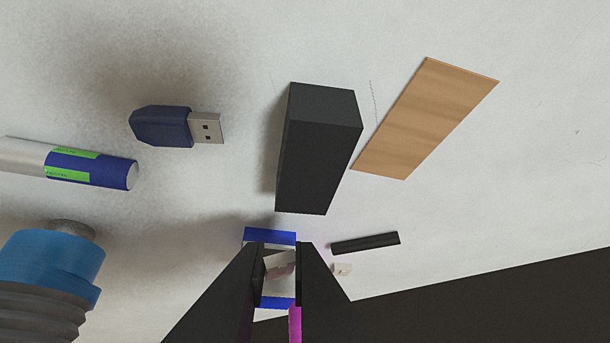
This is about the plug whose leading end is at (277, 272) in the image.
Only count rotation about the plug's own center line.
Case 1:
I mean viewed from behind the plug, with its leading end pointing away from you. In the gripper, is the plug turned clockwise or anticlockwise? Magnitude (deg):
20° anticlockwise
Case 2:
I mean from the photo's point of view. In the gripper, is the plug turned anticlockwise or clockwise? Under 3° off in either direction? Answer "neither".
Anticlockwise
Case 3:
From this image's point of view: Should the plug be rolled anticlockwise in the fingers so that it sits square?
No
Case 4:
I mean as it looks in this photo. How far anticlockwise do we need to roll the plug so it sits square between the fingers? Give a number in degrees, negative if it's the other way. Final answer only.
-20
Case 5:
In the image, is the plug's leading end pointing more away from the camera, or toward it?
Away
